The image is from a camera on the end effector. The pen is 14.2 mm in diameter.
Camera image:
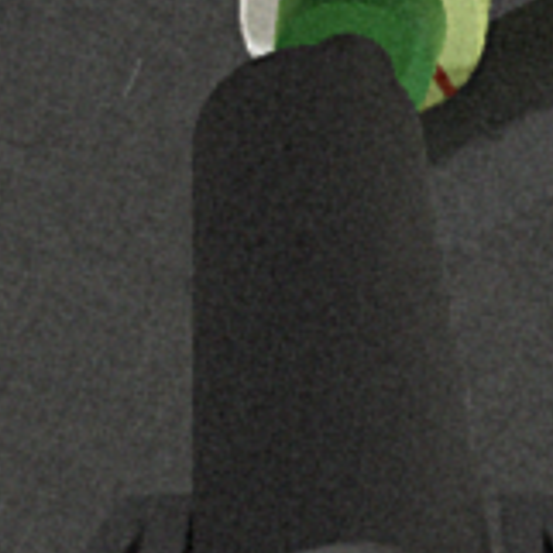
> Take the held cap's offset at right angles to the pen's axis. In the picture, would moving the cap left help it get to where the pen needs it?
No

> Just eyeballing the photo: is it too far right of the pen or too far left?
It's too far left.

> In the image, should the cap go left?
No

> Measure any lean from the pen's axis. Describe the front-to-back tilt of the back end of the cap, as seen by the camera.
Leaning toward the camera

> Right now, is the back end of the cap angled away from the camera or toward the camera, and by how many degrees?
Toward the camera, 4 degrees

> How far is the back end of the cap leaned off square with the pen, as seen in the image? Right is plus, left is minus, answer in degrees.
10°

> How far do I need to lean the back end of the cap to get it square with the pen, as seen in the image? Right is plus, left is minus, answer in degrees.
-10°
